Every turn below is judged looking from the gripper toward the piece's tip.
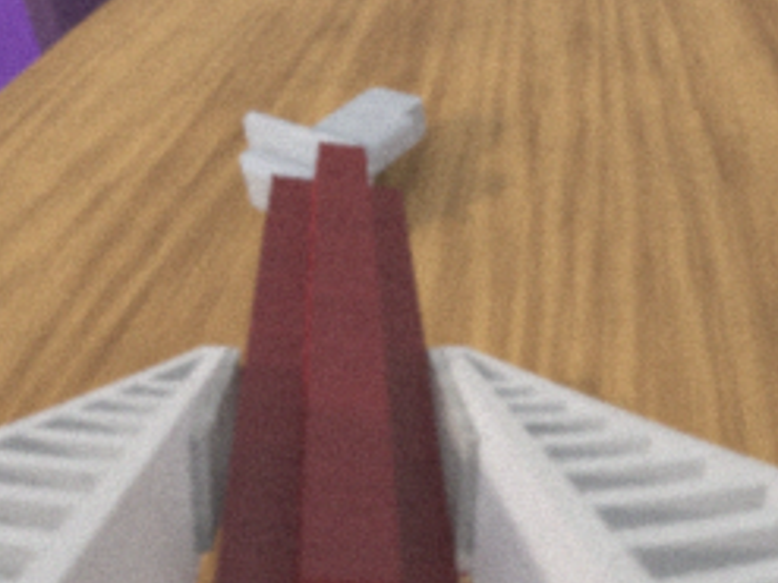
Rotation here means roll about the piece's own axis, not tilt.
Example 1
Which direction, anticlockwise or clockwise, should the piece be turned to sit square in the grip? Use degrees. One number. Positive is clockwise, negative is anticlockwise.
-7

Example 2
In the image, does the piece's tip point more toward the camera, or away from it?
away
